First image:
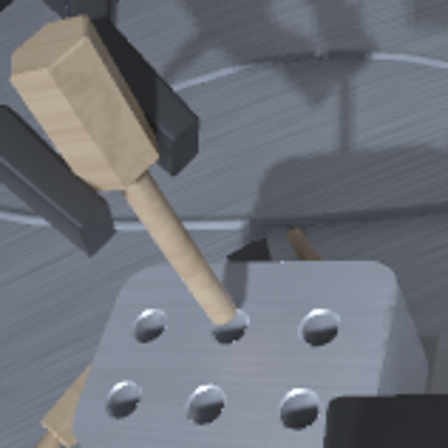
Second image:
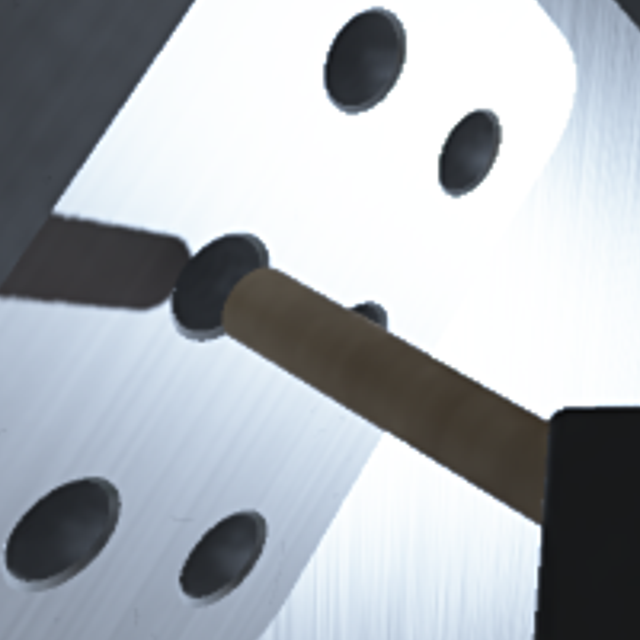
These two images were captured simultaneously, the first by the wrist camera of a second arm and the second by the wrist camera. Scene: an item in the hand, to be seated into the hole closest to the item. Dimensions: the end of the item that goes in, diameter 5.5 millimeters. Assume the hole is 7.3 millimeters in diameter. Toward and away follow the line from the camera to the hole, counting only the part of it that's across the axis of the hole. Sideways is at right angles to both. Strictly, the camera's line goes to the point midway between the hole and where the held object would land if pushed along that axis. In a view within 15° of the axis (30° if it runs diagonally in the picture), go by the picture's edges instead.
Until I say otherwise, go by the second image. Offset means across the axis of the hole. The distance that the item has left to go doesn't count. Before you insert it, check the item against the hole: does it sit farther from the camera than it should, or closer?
Closer
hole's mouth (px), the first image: (229, 326)
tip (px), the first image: (223, 312)
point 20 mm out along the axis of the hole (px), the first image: (185, 264)
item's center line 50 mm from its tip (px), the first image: (97, 123)
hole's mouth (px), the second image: (222, 286)
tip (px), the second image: (256, 303)
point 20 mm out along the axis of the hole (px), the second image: (435, 413)
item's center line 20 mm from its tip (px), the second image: (479, 434)
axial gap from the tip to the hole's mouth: 3.9 mm
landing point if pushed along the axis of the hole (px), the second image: (217, 281)
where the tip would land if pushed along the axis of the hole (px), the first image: (231, 323)
